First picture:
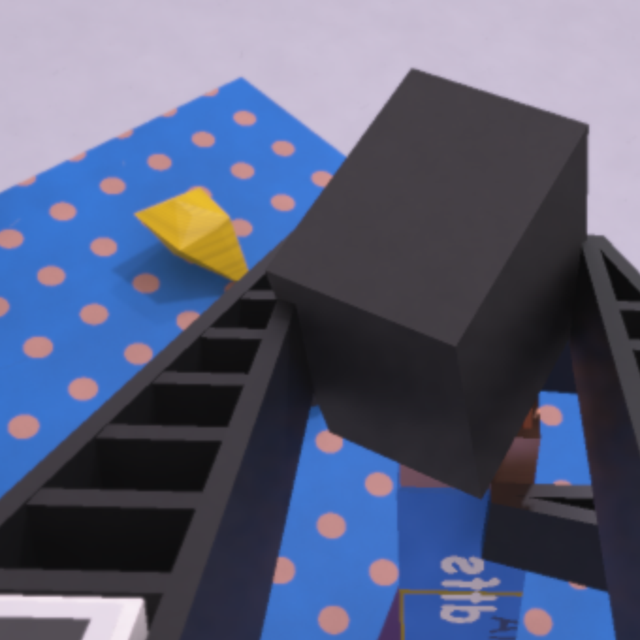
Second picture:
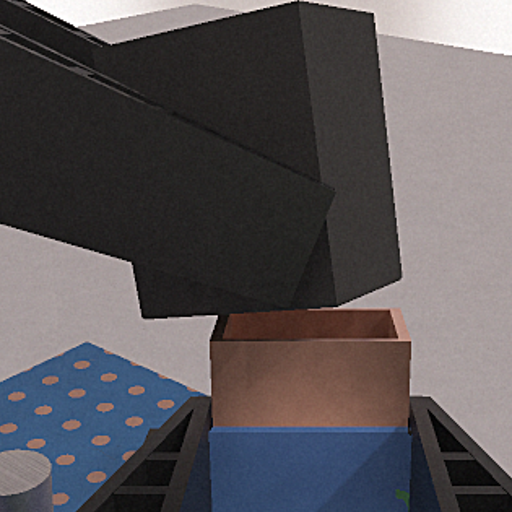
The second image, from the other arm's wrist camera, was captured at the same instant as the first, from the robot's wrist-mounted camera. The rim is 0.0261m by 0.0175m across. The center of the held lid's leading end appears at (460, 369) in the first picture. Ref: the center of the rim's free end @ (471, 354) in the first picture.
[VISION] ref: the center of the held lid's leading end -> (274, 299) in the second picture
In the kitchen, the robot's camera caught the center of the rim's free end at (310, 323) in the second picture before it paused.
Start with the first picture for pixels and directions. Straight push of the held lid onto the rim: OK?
No. Swing the held lid's tail end 6° to the right and 8° further from the camera, pivoting on its leading end. Twist it 27° anticlockwise, as seen from its tail end. Move the held lid 1 mm to the right and 5 mm further from the camera. Then push it straight on.
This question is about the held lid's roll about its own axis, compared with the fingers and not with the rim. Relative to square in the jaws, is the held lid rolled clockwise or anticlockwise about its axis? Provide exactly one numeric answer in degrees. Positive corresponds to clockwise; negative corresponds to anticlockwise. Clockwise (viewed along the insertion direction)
27
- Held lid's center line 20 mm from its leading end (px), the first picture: (445, 278)
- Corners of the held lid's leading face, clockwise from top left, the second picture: (142, 320), (224, 293), (402, 279), (337, 307)
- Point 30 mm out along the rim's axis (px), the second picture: (310, 90)
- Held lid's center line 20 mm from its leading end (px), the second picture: (252, 148)
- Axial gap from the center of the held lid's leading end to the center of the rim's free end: 3 mm
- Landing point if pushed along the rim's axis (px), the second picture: (274, 320)
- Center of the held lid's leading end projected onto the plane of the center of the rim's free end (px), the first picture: (460, 384)
